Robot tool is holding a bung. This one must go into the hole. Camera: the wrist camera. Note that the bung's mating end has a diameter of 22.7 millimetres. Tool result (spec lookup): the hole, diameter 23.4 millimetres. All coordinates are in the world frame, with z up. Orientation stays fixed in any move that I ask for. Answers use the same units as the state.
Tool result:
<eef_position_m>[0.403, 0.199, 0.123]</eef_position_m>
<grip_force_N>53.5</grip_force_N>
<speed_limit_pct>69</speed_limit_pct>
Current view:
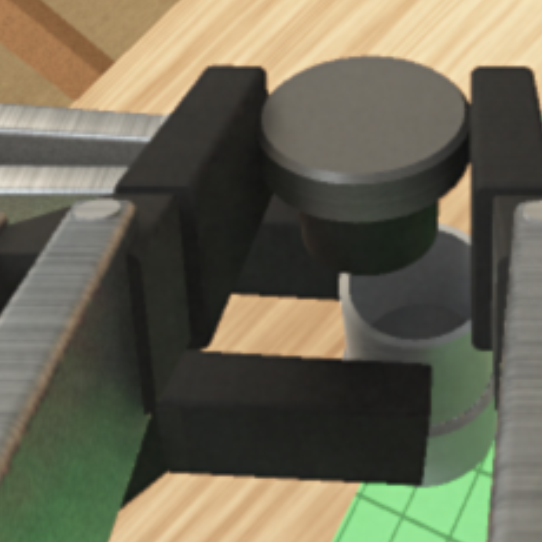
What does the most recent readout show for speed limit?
69%
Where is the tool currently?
[0.403, 0.199, 0.123]
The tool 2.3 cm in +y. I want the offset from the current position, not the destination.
[0.000, 0.023, 0.000]
